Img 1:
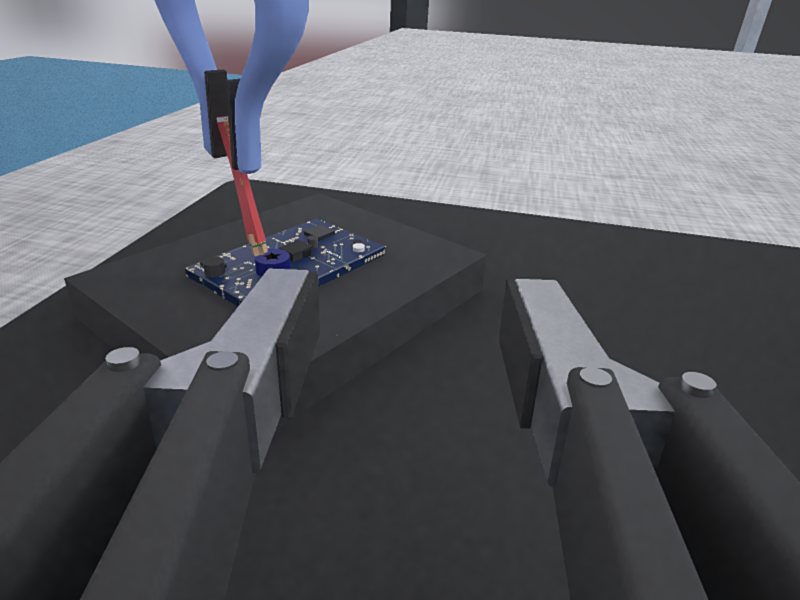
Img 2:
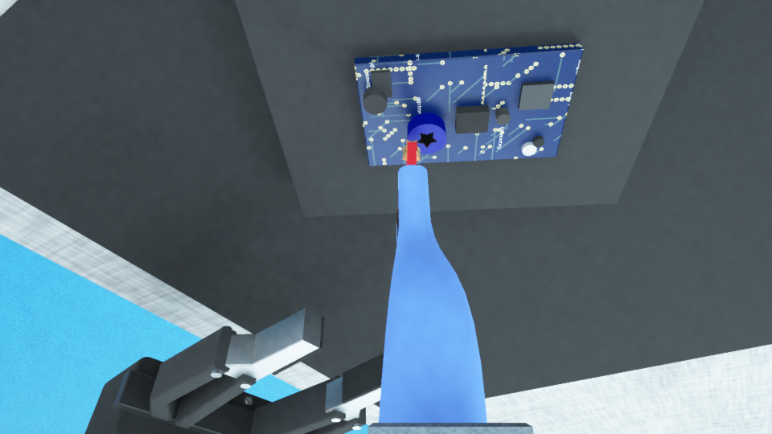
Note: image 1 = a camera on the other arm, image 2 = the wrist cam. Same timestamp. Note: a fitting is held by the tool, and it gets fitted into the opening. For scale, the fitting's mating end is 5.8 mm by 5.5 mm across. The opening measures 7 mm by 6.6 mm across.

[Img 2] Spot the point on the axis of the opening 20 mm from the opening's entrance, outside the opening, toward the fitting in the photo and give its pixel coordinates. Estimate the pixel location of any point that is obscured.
[429, 180]
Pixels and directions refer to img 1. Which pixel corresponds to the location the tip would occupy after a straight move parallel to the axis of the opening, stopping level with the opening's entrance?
[260, 260]
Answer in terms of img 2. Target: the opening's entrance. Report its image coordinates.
[426, 139]
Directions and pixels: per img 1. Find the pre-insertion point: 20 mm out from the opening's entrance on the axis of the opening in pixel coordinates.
[267, 207]
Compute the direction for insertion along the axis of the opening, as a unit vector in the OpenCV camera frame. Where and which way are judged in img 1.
[-0.04, 0.86, 0.52]
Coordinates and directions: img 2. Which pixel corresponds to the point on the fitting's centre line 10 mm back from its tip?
[411, 160]
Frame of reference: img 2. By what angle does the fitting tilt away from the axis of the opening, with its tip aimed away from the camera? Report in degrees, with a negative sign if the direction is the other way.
13
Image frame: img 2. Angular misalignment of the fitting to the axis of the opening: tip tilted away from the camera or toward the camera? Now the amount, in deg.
away, 13°
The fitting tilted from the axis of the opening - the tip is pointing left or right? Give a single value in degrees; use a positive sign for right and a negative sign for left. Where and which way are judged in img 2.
0
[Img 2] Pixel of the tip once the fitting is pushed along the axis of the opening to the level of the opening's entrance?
[411, 140]
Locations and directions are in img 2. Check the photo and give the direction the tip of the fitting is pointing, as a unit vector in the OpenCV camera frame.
[0.04, -0.59, 0.81]
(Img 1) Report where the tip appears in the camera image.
[260, 253]
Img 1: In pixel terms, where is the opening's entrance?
[271, 256]
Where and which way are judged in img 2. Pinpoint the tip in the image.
[411, 145]
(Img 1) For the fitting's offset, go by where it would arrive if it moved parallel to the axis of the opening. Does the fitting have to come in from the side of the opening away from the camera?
No
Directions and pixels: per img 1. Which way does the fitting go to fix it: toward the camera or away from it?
Away from the camera, 3.1 mm.
